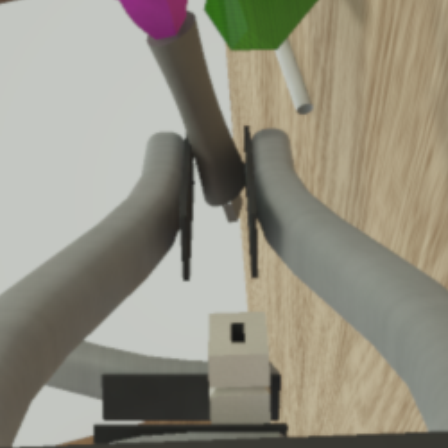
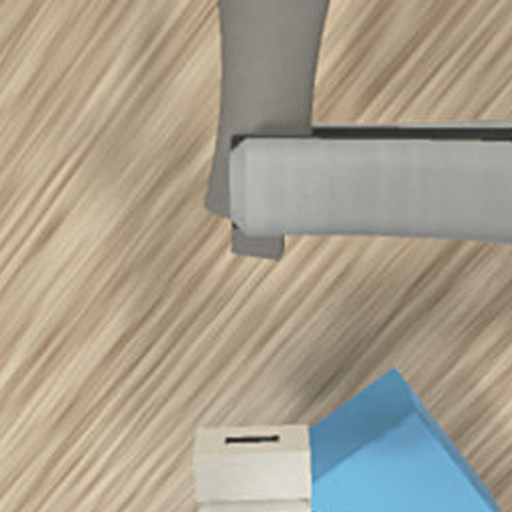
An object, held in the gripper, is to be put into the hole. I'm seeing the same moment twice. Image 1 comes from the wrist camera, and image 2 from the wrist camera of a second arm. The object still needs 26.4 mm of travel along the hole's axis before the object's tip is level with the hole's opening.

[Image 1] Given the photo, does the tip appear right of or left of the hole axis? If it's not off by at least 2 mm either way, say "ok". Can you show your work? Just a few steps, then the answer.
Tip at [236, 212], hole at [237, 332]
Gap along the axis ≈ 26.4 mm
Pushed straight in, it lands at [240, 337]
Its miss has a component of 2.2 px right
Scale that way ≈ 5.12 px/mm
Offset = 2.2 / 5.12 = 0.4 mm
Answer: ok
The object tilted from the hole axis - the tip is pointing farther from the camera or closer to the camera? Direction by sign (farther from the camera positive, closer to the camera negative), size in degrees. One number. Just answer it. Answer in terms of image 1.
6
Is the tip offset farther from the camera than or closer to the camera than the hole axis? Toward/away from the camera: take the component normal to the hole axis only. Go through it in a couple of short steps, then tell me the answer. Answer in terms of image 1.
Image 1: tip at [236, 212], hole at [237, 332]
Image 2: tip at [257, 254], hole at [252, 439]
Let g be the gap along the axis, d the offset away from image 1's camera, and s the offset to the right in image 1
s ≈ 0.4 mm
In image 1 it looks 22.0 mm out along the axis: 0.87 g + 0.5 d = 22.0
In image 2 it looks 2.0 mm across the axis (right is positive): -1.0 d + 0.03 s = 2.0
Solving: g = 26.4 mm, d = -2.0 mm
Answer: Closer
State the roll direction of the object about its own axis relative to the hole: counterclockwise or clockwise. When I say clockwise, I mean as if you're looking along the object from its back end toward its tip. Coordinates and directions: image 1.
Clockwise
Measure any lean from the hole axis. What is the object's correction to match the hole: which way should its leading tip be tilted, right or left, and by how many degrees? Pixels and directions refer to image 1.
Left, 15 degrees
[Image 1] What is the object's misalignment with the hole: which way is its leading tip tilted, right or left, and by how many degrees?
Right, 15 degrees
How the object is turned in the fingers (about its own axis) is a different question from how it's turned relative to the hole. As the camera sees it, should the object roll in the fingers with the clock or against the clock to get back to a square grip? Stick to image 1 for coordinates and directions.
against the clock
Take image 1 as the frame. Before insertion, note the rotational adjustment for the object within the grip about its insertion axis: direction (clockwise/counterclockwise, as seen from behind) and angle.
Counterclockwise, 10°
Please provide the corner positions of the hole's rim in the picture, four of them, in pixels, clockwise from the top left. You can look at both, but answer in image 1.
[230, 323], [244, 322], [245, 342], [230, 343]
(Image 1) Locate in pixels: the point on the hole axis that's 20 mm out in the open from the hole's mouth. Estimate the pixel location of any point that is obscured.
[234, 240]
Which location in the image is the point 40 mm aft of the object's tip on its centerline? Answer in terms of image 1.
[166, 13]
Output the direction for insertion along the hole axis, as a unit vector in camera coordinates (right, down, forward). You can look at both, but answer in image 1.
[0.02, 0.92, 0.38]
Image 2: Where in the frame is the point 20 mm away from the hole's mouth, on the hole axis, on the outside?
[245, 302]
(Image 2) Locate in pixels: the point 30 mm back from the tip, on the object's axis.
[271, 19]
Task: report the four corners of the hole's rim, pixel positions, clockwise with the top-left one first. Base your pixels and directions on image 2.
[225, 437], [278, 435], [279, 442], [224, 443]
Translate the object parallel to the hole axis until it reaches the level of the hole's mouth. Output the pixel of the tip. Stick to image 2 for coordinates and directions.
[265, 438]
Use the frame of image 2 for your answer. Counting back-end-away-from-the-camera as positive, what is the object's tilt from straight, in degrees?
-16 degrees
